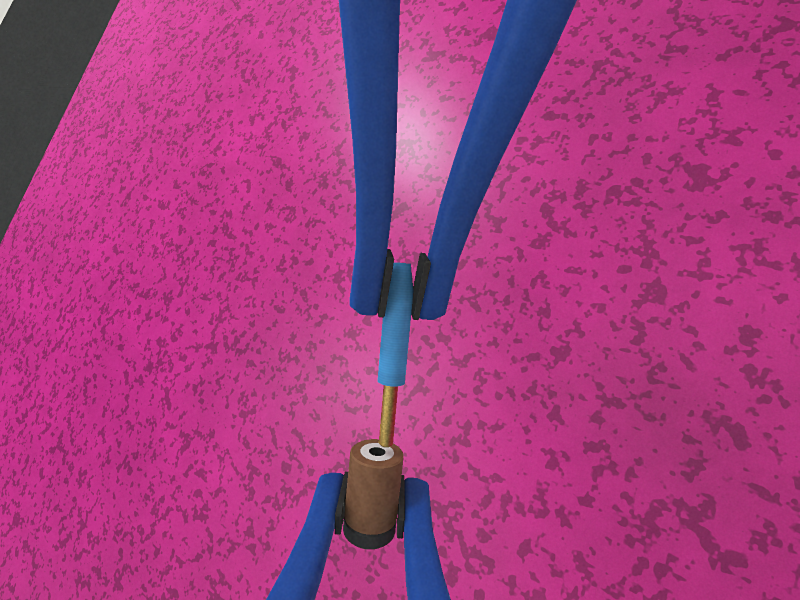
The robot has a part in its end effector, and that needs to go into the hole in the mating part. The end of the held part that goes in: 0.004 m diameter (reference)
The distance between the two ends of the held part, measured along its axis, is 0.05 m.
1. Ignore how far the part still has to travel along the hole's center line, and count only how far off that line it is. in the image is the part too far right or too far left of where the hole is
too far right

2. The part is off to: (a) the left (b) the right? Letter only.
b

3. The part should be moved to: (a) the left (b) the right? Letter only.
a

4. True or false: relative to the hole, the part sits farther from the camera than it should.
False

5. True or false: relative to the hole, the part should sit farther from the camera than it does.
True
